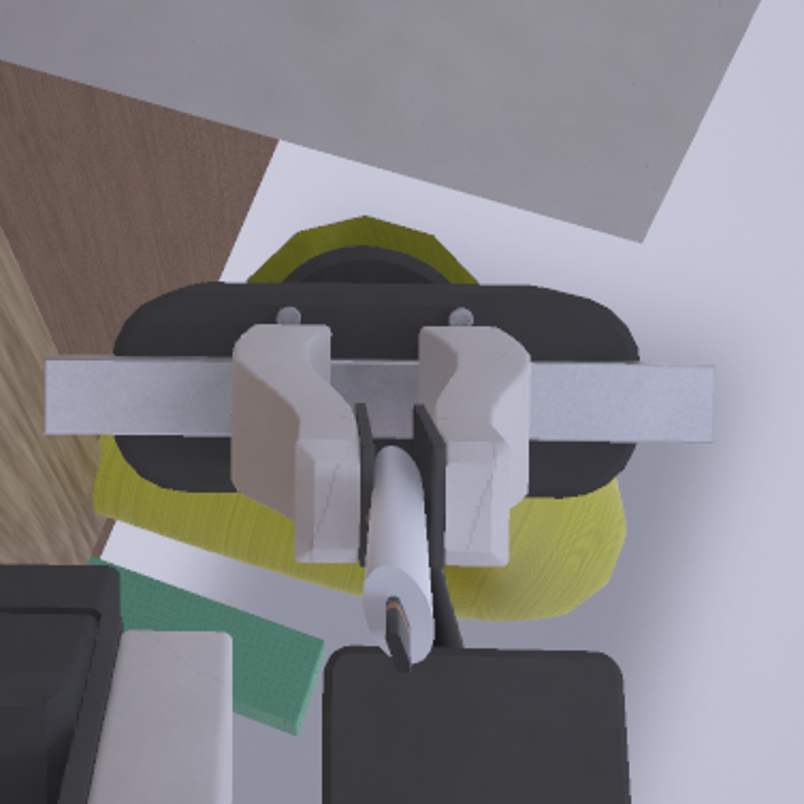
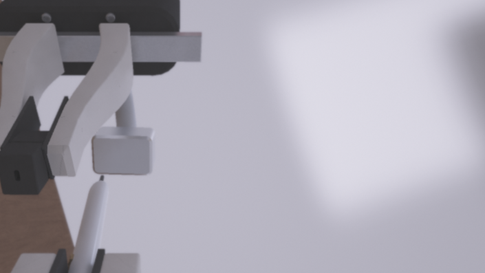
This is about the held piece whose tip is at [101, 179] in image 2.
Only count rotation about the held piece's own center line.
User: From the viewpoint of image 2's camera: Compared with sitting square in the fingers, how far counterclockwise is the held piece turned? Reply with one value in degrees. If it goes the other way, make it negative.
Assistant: -21

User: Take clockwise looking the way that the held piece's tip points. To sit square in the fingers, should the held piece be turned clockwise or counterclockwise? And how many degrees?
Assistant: counterclockwise, 21°

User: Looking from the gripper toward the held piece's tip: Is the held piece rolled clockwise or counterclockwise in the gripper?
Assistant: clockwise

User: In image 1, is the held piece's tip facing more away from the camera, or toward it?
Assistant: toward

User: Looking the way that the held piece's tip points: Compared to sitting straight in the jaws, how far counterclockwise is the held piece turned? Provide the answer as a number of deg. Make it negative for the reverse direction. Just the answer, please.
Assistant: -21
